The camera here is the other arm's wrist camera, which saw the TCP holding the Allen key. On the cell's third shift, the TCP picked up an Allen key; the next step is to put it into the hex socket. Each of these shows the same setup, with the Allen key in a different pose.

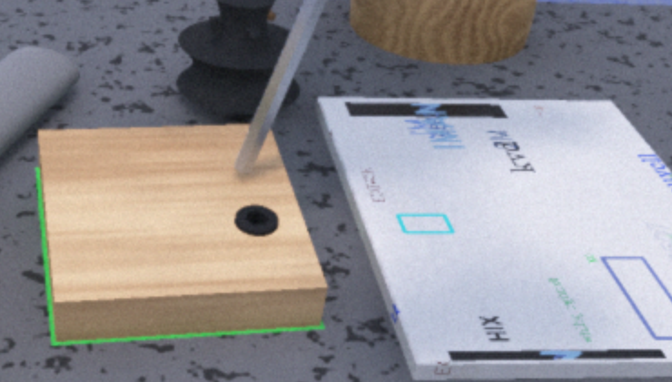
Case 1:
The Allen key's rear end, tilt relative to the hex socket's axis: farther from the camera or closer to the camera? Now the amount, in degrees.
Farther, 5°
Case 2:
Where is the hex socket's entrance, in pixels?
(257, 217)
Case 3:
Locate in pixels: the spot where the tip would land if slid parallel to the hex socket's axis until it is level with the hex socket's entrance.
(241, 171)
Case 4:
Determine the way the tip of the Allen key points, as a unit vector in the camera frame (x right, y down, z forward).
[-0.33, 0.73, 0.60]
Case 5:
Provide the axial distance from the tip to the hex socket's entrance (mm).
1.1 mm

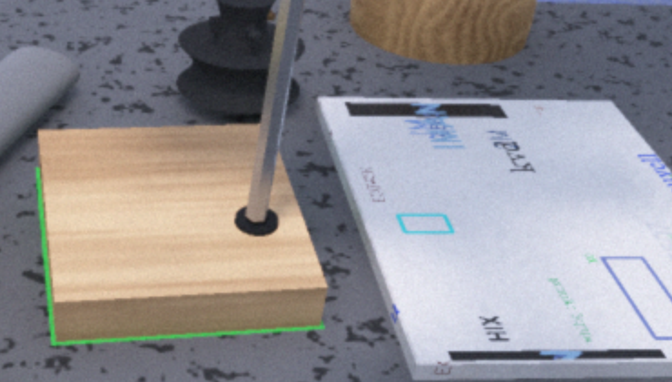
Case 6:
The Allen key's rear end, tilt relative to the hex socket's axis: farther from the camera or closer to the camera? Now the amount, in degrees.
0°
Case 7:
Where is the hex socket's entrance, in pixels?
(257, 217)
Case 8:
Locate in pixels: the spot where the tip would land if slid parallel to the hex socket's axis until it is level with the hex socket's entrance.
(255, 222)
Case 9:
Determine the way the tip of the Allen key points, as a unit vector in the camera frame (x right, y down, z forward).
[-0.10, 0.72, 0.69]
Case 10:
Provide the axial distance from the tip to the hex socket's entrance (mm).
2.0 mm

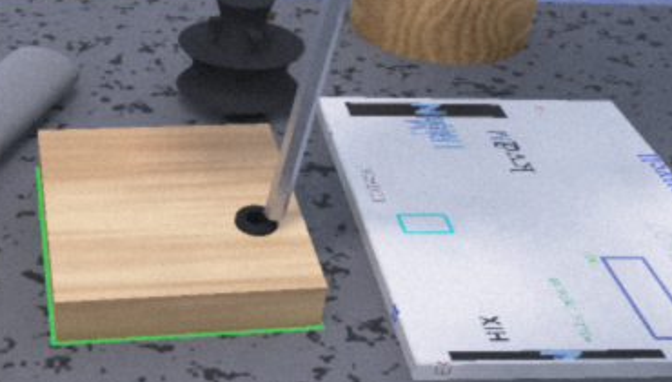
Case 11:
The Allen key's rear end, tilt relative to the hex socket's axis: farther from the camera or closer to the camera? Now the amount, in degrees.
Farther, 2°
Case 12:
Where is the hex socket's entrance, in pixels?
(257, 217)
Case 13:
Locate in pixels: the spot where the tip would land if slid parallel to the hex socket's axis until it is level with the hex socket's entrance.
(273, 221)
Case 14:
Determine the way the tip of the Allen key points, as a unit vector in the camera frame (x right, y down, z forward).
[-0.19, 0.73, 0.65]
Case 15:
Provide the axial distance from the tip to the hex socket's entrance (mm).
1.9 mm

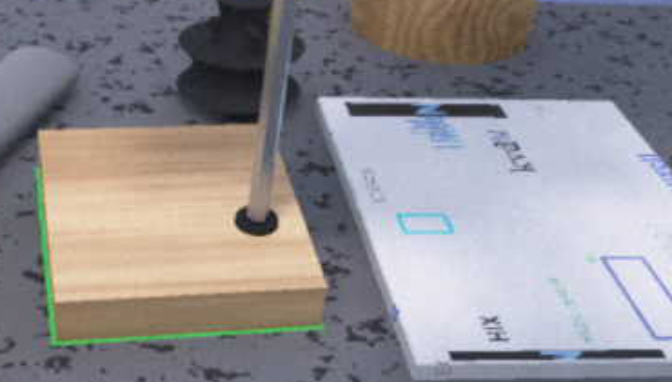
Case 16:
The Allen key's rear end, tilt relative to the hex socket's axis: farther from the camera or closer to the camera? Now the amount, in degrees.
0°
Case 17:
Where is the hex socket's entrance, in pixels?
(257, 217)
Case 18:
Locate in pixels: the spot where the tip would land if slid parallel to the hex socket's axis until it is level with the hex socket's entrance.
(257, 217)
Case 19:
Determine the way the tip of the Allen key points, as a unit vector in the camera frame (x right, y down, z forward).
[-0.07, 0.72, 0.69]
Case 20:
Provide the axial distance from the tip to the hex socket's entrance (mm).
0.1 mm

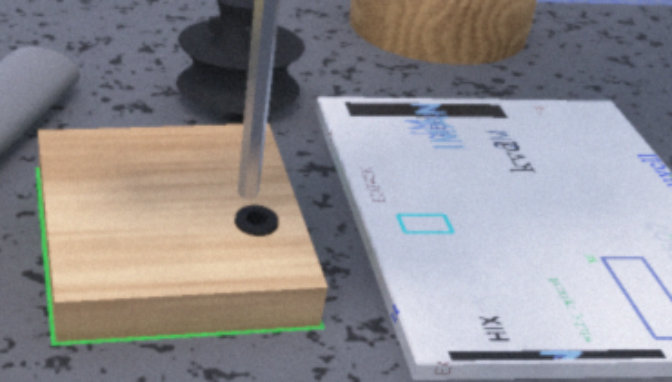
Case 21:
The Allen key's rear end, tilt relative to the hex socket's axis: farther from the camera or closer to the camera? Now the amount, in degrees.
Closer, 6°
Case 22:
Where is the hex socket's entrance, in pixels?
(257, 217)
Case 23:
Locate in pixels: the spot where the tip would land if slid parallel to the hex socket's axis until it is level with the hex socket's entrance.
(244, 218)
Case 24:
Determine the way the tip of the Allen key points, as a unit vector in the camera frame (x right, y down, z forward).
[-0.05, 0.65, 0.76]
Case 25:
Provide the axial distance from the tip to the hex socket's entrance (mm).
8.3 mm

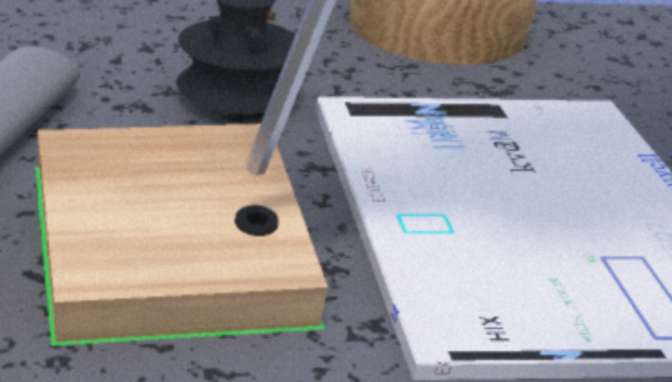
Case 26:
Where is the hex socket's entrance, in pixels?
(257, 217)
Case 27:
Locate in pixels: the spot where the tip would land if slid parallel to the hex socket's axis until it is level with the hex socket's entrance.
(249, 208)
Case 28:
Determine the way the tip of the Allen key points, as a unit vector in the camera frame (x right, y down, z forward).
[-0.28, 0.68, 0.67]
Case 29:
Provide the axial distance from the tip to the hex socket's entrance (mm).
12.5 mm

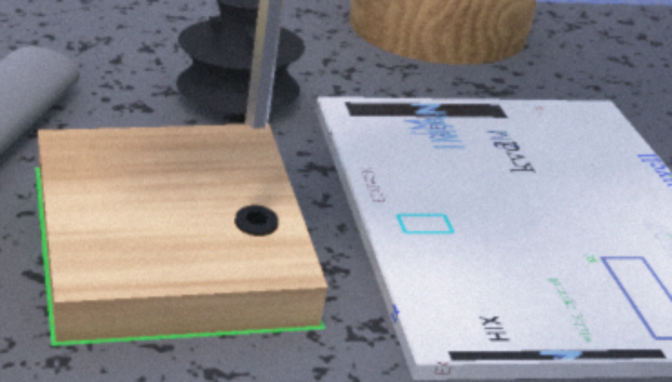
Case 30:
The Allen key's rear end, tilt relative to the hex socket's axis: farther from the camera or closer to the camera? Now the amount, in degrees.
0°
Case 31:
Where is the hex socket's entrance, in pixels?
(257, 217)
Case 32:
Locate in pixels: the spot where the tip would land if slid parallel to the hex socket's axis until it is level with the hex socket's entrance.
(244, 217)
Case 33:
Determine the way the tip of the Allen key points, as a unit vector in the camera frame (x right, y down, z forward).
[-0.07, 0.72, 0.69]
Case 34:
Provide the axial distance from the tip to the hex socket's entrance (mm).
29.0 mm

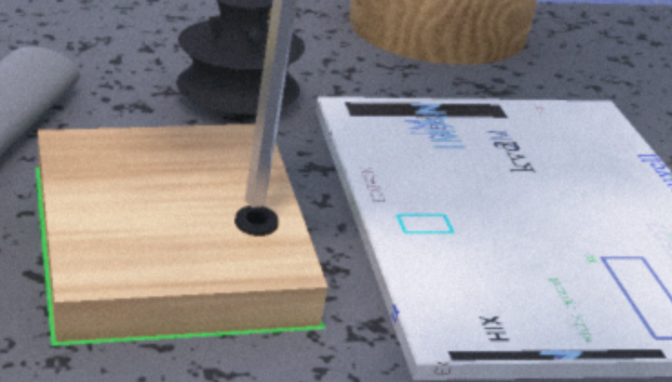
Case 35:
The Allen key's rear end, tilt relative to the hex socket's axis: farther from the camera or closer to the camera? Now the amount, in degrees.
Farther, 1°
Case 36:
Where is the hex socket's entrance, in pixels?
(257, 217)
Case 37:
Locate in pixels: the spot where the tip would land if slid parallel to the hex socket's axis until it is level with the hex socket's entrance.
(252, 218)
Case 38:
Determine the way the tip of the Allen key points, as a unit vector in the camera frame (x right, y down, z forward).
[-0.09, 0.73, 0.67]
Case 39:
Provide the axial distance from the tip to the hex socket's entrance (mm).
5.4 mm
